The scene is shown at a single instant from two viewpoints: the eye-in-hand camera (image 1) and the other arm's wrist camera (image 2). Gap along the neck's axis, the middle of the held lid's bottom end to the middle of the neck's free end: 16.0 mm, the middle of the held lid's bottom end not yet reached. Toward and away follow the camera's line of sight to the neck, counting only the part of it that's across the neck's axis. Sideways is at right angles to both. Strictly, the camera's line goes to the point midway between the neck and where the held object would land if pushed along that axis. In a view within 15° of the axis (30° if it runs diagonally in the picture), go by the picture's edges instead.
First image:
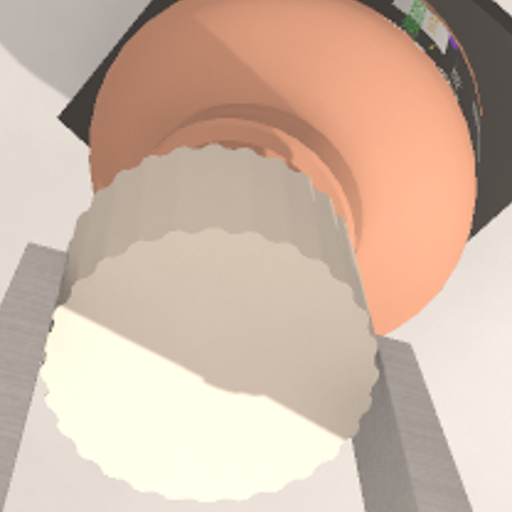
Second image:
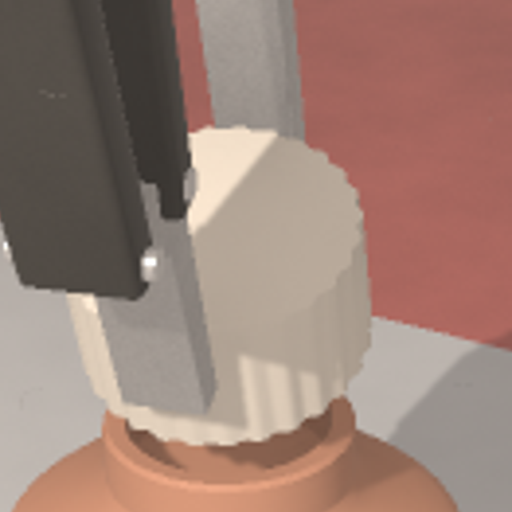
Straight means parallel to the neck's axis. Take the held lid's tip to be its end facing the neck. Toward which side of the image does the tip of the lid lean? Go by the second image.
Right
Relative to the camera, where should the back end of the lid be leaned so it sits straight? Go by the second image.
Away from the camera
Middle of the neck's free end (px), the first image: x=237, y=231
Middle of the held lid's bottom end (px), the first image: x=211, y=273
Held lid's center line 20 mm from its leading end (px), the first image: x=210, y=353
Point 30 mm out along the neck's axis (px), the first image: x=183, y=318
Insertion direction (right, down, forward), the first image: [0.28, -0.25, 0.93]
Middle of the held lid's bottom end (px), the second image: x=226, y=334
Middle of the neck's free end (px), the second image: x=228, y=417
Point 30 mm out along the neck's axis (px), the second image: x=223, y=259
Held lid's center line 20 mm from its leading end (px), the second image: x=212, y=248
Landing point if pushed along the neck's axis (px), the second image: x=228, y=417
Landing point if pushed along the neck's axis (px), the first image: x=237, y=231
